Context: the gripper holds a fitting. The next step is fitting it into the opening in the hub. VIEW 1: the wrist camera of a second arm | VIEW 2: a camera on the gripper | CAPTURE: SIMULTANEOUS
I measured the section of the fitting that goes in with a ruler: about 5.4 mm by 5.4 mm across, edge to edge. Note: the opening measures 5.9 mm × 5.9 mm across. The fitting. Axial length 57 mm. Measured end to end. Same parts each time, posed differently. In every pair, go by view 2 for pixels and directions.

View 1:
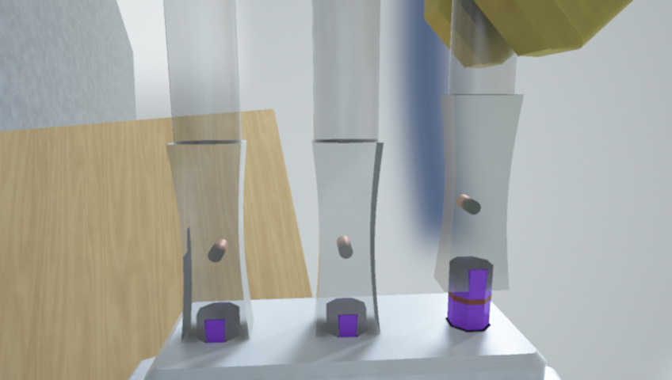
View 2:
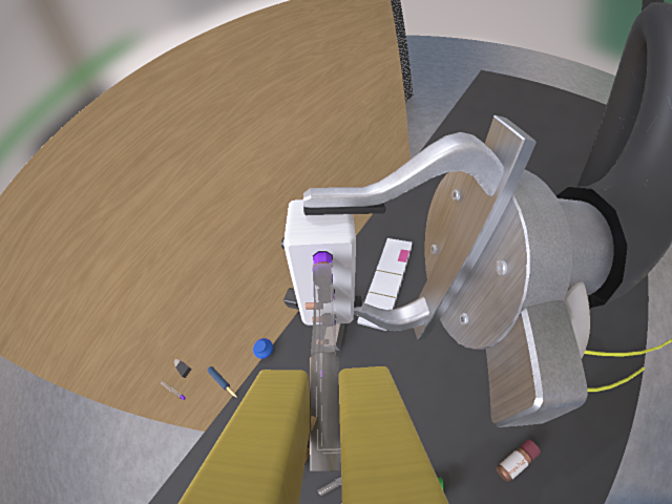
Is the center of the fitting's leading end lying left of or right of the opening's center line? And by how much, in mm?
0.0 mm
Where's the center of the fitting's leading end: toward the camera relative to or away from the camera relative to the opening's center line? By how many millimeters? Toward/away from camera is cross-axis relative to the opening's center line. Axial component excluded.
0.0 mm
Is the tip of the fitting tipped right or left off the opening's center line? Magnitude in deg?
0 degrees
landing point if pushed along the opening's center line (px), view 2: (322, 257)

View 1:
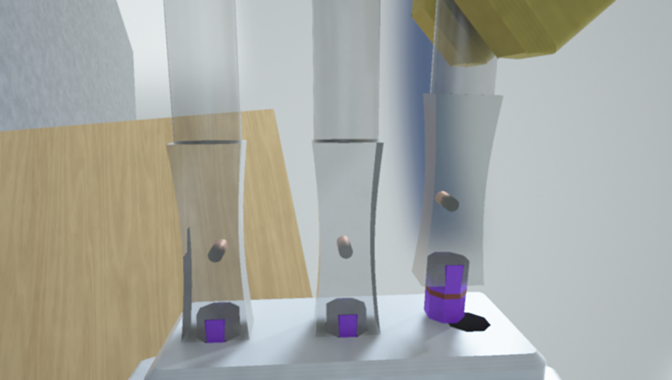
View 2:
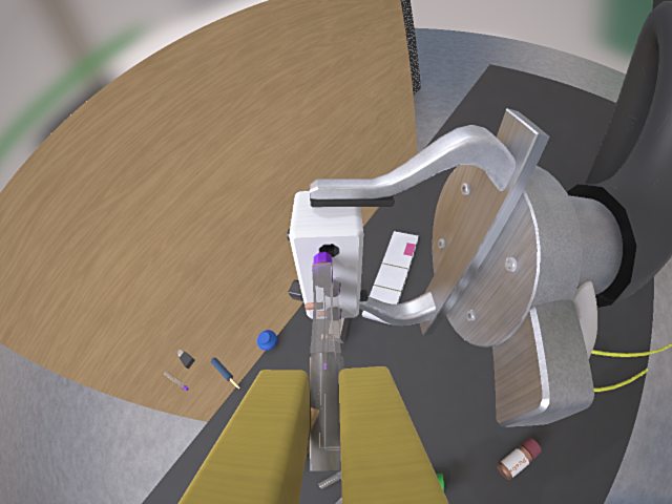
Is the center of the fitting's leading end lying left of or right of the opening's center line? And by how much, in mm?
1.8 mm left
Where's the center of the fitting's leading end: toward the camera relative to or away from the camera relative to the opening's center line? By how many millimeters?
3.0 mm away
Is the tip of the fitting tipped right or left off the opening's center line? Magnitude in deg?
1 degree left
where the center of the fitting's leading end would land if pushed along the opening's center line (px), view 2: (322, 257)

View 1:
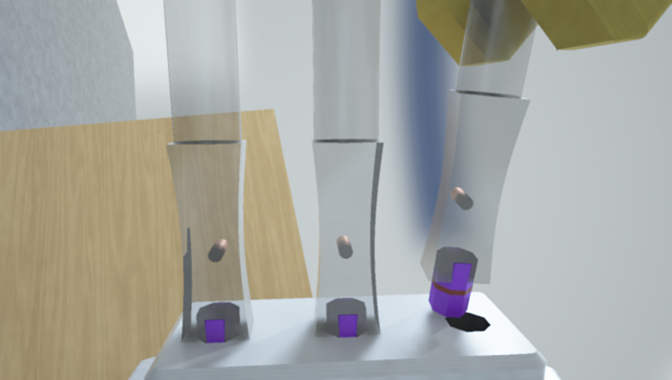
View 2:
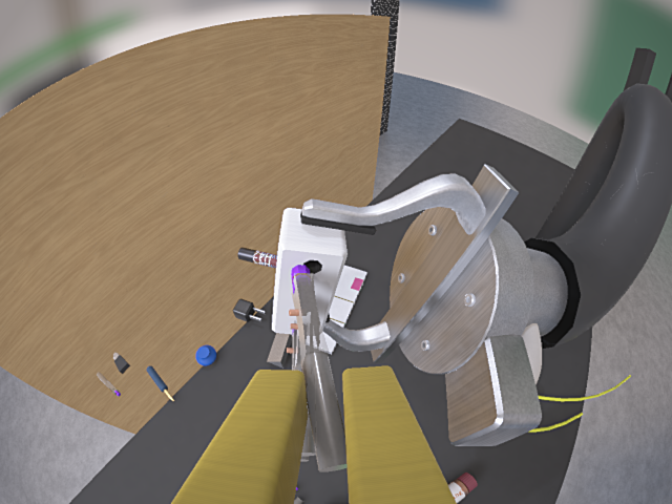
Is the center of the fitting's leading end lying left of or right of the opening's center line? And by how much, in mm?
3.8 mm left
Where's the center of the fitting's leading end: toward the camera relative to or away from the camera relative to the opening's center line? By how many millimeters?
1.4 mm away
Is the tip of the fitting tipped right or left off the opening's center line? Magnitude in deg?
8 degrees left
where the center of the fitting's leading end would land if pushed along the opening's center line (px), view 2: (300, 269)

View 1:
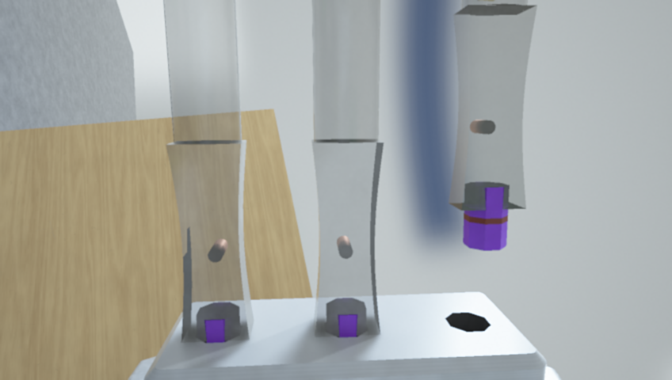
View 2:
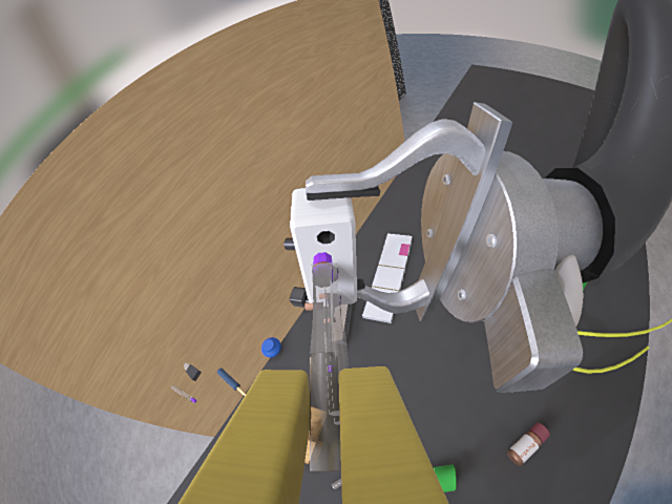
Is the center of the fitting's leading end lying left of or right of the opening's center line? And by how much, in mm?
1.3 mm left
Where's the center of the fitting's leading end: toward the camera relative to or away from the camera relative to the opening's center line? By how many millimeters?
2.2 mm toward
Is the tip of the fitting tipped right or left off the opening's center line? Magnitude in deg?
2 degrees right
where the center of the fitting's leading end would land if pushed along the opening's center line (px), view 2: (321, 233)

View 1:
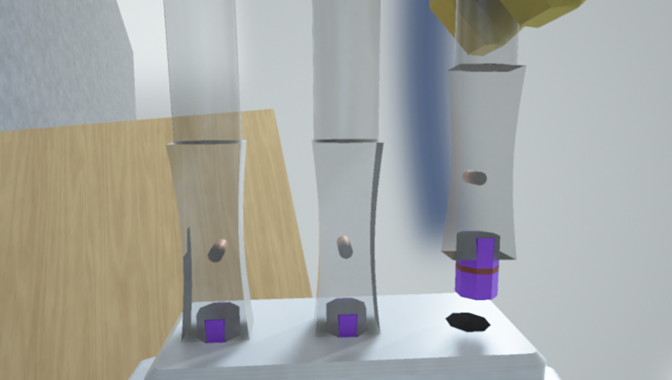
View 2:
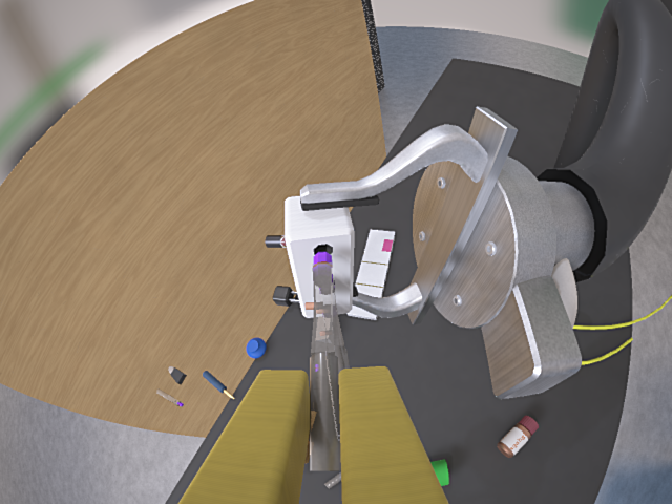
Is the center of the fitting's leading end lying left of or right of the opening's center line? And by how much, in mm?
0.4 mm left
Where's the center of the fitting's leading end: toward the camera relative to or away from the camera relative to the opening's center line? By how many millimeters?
1.1 mm toward
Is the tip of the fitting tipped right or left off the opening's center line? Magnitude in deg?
6 degrees right
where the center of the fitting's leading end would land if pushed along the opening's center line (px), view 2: (321, 248)

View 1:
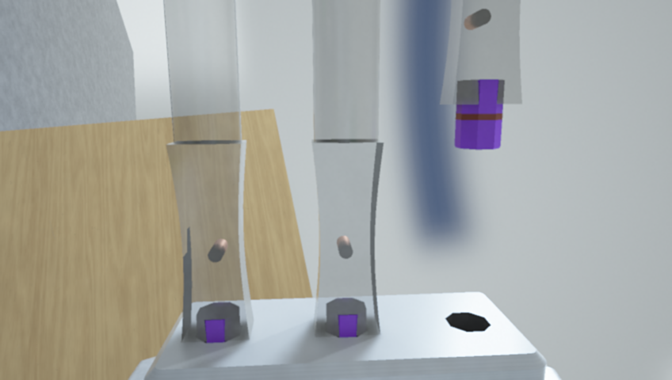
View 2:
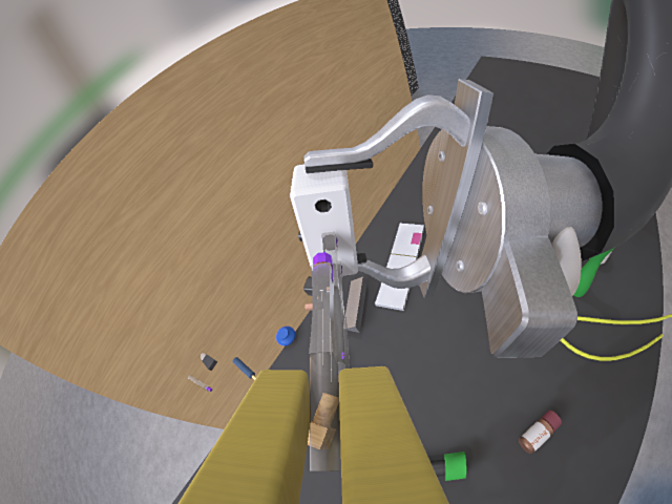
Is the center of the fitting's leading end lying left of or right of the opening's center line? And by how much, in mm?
0.2 mm left
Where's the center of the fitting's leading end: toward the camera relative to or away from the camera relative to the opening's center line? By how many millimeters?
0.0 mm
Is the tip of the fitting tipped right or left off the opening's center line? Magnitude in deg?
0 degrees
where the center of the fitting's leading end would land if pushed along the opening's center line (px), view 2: (322, 206)
